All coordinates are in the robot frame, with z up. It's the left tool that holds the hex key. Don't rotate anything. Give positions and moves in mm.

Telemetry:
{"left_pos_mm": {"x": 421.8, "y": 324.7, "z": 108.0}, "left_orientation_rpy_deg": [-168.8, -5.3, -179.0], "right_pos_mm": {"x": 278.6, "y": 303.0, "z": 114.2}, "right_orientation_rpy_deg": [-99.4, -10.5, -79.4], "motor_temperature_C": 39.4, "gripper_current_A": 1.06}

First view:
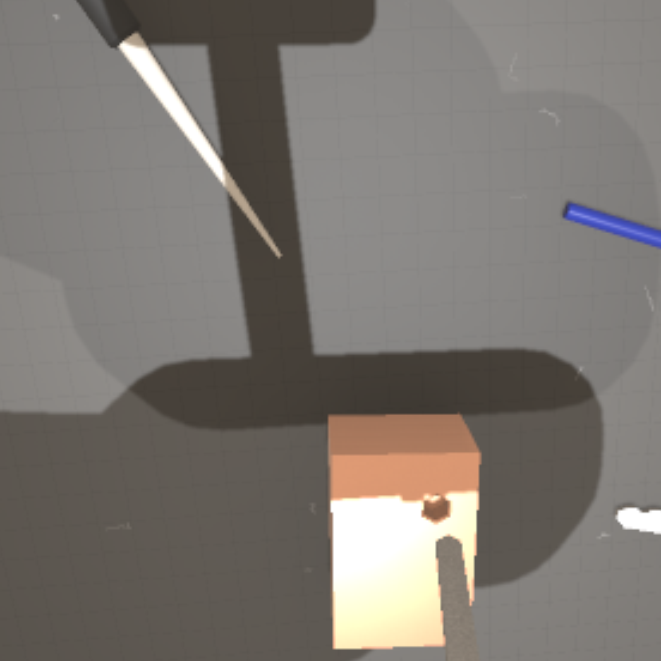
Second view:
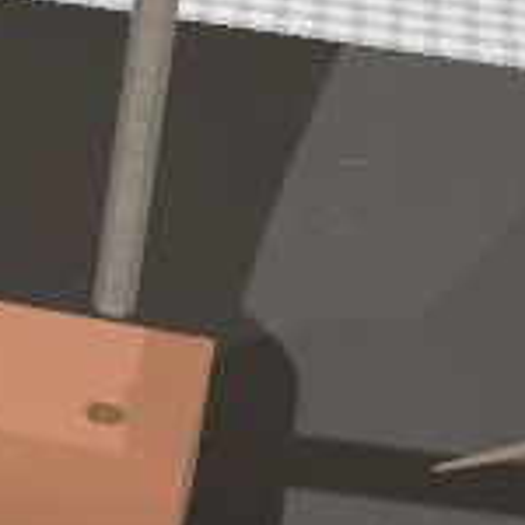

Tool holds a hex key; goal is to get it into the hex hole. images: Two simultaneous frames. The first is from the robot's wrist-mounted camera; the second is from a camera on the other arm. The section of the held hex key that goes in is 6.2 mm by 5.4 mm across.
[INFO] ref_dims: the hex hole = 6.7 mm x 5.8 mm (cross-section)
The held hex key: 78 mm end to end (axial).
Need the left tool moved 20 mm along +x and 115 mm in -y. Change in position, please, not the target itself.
{"x": 20.0, "y": -115.0, "z": 0.0}

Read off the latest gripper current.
1.06 A
